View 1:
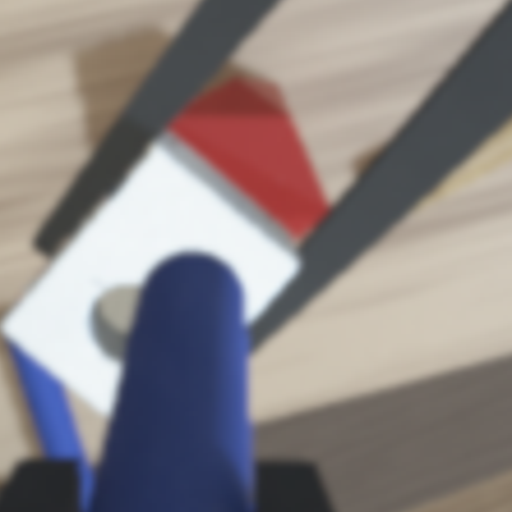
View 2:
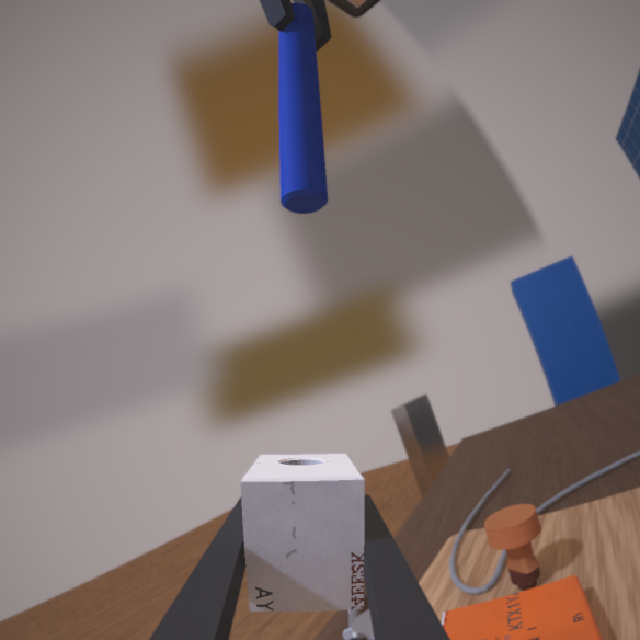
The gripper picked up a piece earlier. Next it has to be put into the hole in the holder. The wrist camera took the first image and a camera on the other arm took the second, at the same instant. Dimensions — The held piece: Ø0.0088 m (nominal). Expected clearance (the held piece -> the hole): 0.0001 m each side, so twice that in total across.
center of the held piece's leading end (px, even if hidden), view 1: [192, 299]
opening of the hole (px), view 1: [126, 323]
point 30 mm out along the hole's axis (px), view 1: [107, 383]
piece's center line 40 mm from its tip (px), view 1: [175, 458]
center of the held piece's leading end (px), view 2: [304, 204]
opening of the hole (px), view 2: [301, 461]
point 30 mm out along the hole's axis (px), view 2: [299, 317]
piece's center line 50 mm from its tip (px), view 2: [297, 41]
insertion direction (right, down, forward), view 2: [0.02, 1.00, 0.00]
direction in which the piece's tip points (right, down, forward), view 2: [0.06, 1.00, -0.05]
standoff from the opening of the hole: 49.1 mm
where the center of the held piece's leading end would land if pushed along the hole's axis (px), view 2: [308, 474]
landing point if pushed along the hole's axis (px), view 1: [201, 221]

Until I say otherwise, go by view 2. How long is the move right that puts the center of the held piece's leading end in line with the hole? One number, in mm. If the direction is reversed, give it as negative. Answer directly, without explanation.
-1.1

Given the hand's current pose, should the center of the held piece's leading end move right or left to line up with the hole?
left

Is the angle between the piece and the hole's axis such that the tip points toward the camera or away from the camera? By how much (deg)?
toward, 3 degrees

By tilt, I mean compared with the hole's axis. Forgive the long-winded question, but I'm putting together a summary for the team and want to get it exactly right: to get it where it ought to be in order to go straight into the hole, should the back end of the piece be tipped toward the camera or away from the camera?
Toward

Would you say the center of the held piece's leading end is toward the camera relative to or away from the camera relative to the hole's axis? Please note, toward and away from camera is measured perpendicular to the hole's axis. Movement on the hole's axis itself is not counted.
toward

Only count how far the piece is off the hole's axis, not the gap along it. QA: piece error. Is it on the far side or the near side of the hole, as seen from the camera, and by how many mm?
Near side, 14.2 mm

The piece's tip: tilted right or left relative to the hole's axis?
right

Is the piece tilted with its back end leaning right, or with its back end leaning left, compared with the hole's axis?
left
